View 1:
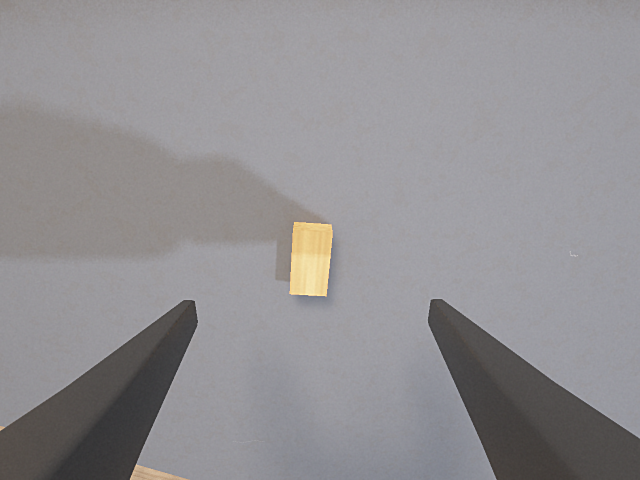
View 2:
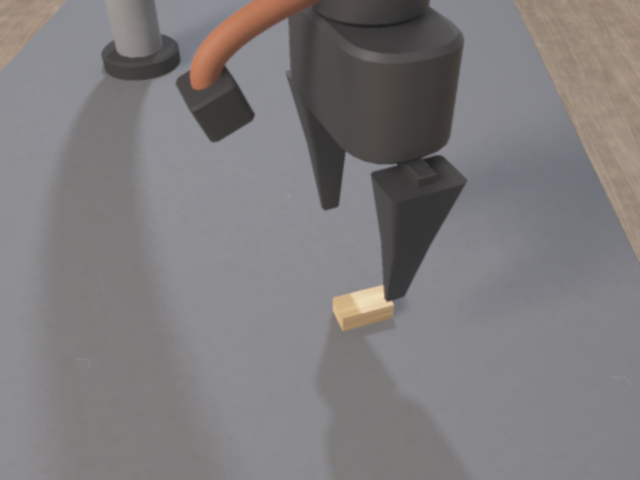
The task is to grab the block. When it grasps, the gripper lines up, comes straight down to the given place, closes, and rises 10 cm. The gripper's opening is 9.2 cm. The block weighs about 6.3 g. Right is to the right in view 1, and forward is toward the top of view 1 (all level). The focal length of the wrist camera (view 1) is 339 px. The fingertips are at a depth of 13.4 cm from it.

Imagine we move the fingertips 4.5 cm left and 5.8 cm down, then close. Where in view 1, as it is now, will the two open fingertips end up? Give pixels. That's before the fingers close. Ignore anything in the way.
(148, 252) and (315, 251)

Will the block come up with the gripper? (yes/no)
no
